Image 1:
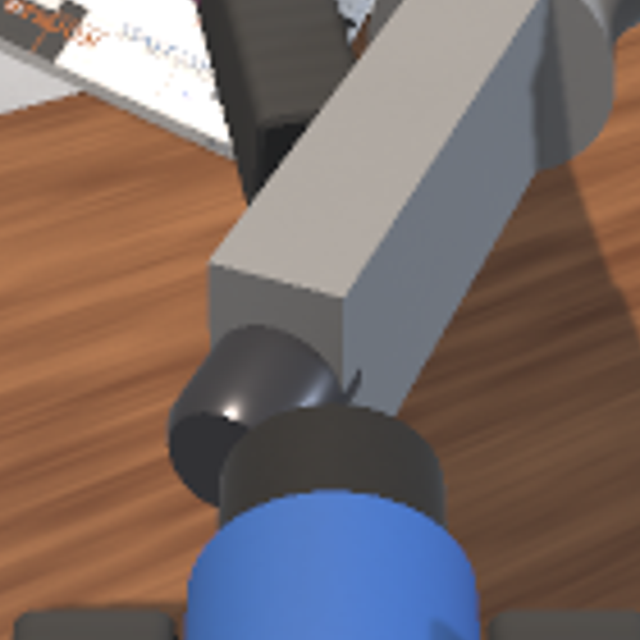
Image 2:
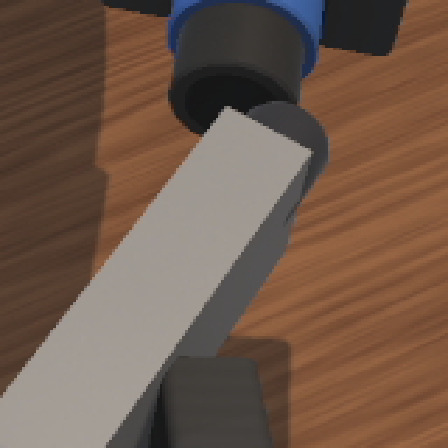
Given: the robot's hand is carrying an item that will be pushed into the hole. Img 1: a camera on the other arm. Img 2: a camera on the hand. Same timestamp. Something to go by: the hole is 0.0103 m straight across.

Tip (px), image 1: (224, 464)
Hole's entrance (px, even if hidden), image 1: (332, 484)
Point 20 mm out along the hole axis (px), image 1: (332, 278)
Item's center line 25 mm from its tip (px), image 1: (371, 240)
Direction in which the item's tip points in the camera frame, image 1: [-0.38, 0.42, -0.82]
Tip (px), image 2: (293, 129)
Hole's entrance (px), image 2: (231, 106)
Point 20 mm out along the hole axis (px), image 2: (207, 260)
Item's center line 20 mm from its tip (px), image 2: (198, 261)
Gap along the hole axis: 1.7 mm
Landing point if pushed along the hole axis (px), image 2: (294, 118)
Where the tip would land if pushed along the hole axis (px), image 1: (223, 483)
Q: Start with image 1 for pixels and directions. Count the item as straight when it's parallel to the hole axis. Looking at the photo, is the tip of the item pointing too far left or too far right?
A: It's pointing too far left.
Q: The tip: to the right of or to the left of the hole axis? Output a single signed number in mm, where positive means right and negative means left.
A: -6.7
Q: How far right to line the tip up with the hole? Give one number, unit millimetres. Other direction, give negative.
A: 6.7
